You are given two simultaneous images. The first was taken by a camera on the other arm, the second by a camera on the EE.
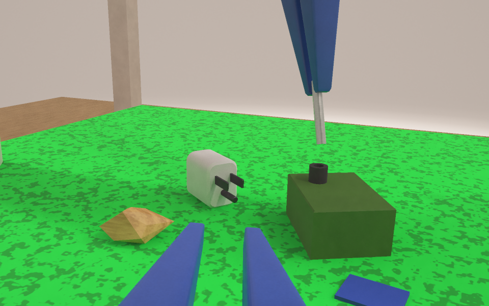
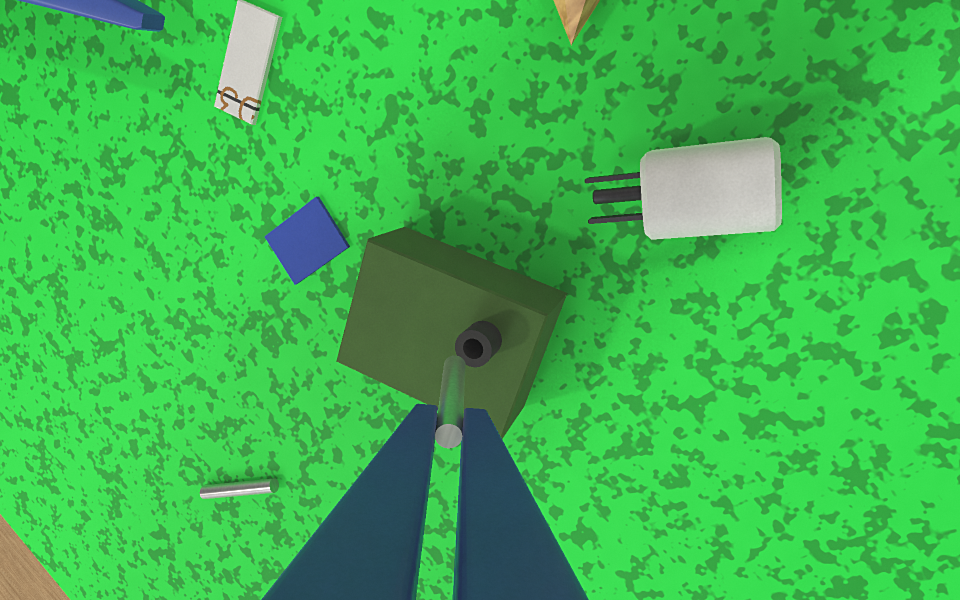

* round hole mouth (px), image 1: (318, 165)
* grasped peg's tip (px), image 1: (321, 144)
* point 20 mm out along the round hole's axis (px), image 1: (320, 136)
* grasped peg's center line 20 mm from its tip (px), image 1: (318, 114)
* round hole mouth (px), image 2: (473, 348)
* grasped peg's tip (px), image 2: (454, 365)
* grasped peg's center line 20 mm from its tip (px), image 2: (452, 394)
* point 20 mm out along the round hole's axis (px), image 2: (450, 369)
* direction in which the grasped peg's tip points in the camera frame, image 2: [0.00, -0.30, 0.95]
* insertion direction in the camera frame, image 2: [0.32, -0.24, 0.92]
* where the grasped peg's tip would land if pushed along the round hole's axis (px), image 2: (471, 350)
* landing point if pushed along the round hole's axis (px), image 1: (319, 165)

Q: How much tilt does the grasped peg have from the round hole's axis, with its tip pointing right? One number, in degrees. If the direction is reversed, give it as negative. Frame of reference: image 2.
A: -19

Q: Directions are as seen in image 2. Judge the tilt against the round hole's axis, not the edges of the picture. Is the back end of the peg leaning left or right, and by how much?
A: Right, 19°

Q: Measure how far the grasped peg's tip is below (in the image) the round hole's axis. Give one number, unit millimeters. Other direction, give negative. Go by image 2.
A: +1

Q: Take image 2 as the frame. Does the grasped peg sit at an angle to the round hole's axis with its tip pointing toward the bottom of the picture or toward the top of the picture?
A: up

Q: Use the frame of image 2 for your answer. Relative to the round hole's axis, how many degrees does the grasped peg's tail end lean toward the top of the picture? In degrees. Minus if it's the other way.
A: -3
